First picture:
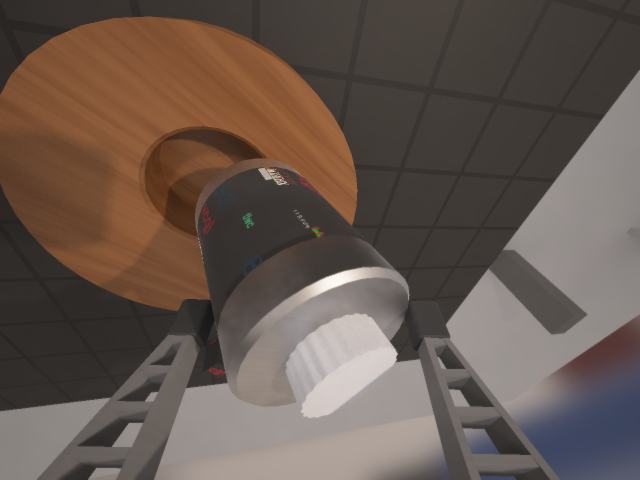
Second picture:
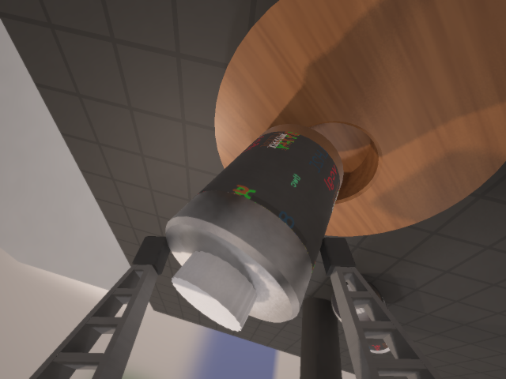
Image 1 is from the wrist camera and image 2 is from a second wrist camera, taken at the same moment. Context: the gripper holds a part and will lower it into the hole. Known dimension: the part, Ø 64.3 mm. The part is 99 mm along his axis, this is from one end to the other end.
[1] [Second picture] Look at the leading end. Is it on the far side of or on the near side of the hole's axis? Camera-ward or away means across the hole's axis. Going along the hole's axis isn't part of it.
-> Near side

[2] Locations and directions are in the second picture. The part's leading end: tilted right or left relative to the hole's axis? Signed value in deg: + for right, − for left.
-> 15

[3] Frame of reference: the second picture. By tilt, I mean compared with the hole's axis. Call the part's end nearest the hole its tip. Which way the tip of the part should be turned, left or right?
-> It should be turned to the left.

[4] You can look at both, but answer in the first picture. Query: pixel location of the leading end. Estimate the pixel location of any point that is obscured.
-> (258, 214)

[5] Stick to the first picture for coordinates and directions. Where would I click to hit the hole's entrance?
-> (214, 194)

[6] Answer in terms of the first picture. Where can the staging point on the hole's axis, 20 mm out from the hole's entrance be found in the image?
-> (210, 213)

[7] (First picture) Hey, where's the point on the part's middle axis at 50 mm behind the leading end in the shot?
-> (290, 272)

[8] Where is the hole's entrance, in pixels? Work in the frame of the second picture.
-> (325, 169)

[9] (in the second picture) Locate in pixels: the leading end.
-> (294, 168)

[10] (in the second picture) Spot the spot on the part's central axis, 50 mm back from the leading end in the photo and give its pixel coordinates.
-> (262, 216)

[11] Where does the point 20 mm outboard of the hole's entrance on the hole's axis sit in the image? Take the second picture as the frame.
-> (326, 185)

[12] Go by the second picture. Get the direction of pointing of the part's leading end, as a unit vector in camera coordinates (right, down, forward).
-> [0.47, -0.59, 0.66]

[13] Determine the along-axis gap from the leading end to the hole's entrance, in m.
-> 0.0141 m

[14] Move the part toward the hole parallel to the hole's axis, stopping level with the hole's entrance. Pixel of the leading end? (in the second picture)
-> (295, 157)

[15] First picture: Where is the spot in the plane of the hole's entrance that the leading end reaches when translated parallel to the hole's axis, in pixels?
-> (258, 201)

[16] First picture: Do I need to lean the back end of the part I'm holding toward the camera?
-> No.

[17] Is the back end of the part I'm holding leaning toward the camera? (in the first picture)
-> Yes.
